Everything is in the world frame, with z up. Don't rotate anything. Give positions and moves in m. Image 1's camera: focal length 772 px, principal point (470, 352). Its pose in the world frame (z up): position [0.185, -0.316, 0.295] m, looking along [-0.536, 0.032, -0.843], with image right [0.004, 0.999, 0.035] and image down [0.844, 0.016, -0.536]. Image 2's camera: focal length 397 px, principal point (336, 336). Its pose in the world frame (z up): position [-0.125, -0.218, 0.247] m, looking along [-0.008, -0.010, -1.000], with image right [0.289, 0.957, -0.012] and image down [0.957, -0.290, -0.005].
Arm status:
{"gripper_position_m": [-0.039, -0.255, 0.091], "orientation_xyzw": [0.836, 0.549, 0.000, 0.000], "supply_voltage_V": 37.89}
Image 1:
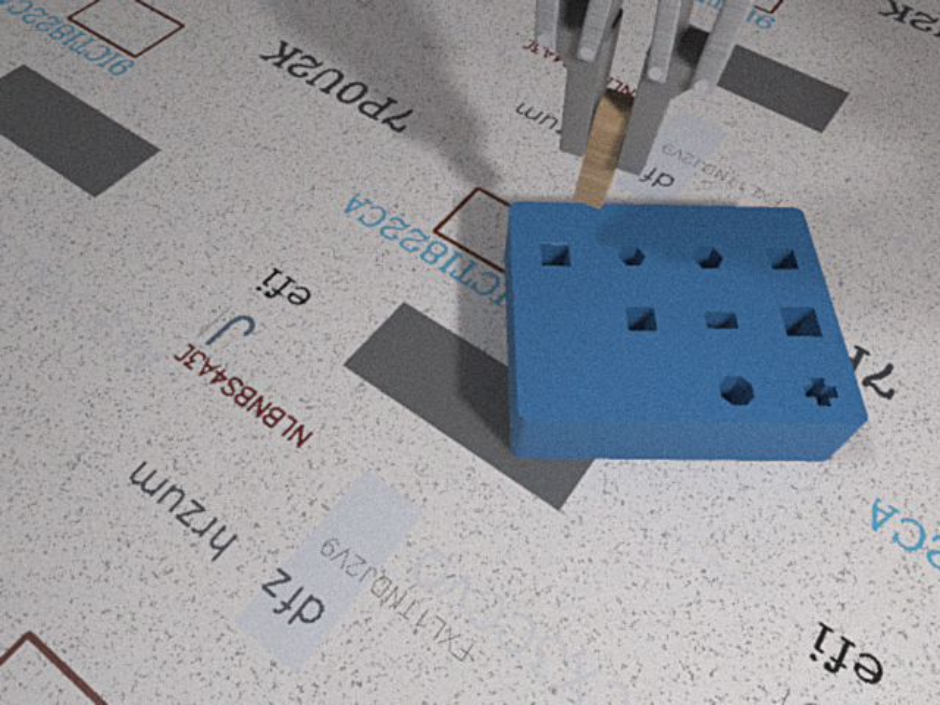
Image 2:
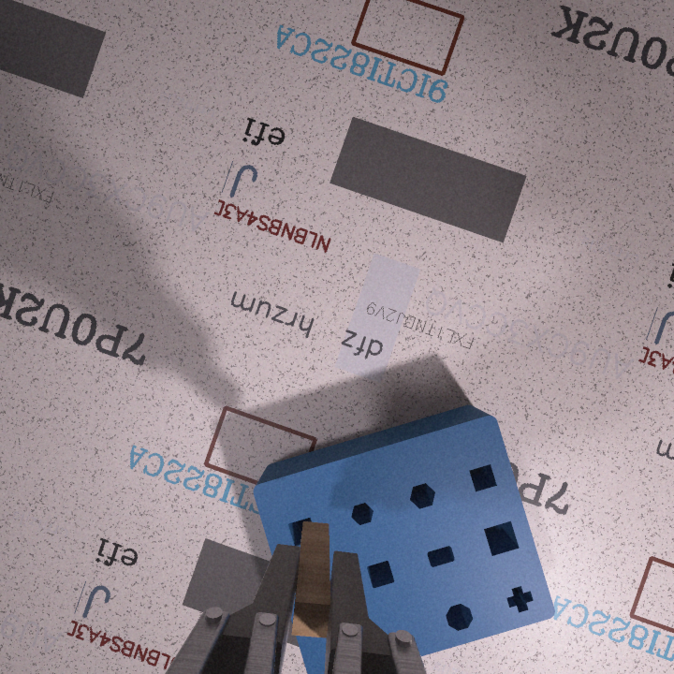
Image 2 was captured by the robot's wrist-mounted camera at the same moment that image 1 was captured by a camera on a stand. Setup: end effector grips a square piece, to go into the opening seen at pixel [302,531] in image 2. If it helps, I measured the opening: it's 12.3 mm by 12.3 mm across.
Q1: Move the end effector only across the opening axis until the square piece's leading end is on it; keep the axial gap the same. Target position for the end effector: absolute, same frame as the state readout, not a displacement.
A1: [-0.030, -0.267, 0.091]
